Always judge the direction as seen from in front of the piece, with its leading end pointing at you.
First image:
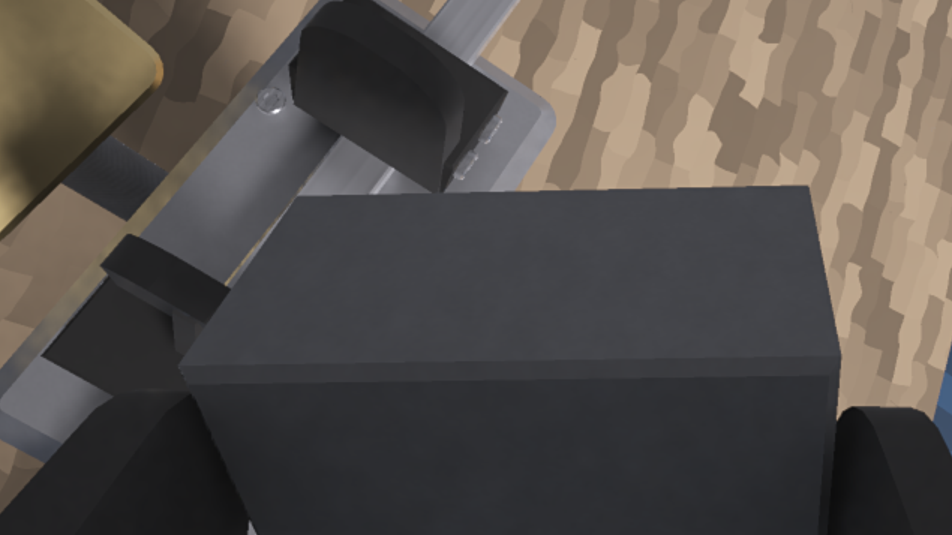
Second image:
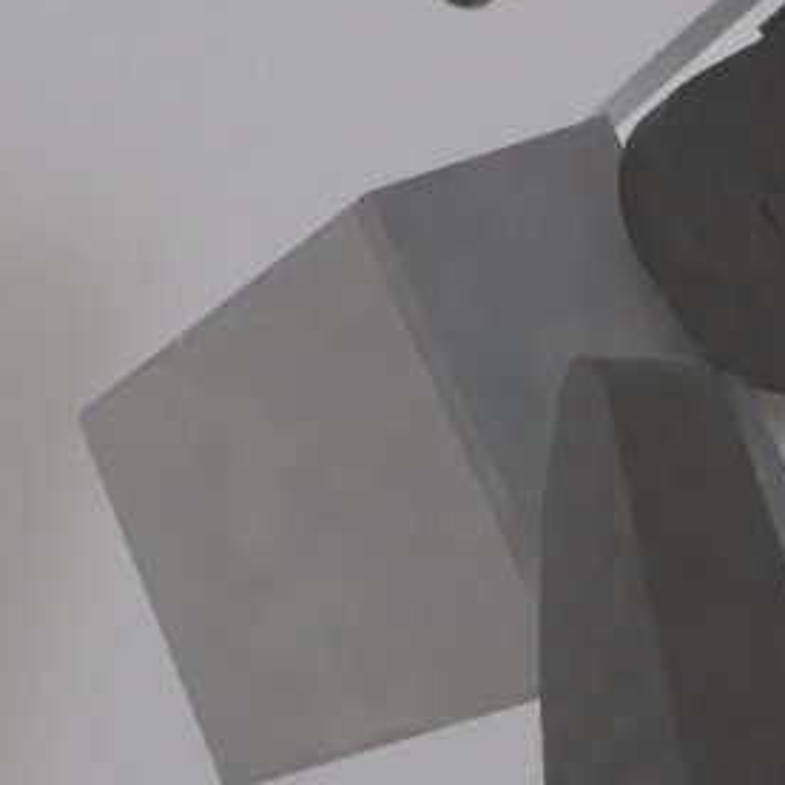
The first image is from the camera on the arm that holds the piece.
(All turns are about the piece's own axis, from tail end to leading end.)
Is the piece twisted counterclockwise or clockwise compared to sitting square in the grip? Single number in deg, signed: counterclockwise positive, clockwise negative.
-6
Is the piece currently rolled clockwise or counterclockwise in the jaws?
clockwise
